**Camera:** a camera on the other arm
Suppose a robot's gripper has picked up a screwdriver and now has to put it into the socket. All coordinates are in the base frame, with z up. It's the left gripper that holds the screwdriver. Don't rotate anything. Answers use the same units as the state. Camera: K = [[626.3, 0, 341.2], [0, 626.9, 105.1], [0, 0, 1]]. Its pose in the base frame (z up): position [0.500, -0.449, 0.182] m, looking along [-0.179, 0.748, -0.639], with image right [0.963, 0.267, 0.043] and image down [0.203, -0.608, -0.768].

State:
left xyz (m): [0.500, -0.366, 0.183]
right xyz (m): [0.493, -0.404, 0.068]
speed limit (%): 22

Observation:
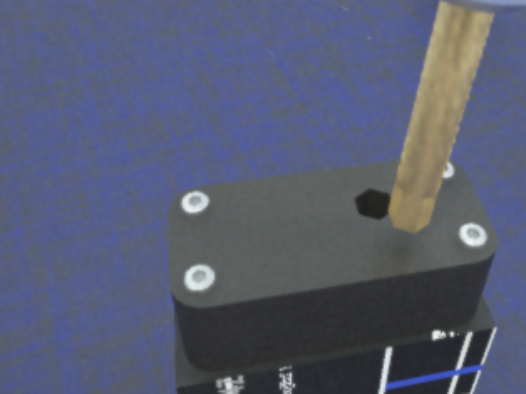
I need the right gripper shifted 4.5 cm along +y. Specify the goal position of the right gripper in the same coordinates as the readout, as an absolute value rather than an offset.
[0.493, -0.359, 0.068]

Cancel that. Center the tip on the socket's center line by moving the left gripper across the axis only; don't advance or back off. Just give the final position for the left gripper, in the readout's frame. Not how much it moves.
[0.492, -0.360, 0.183]
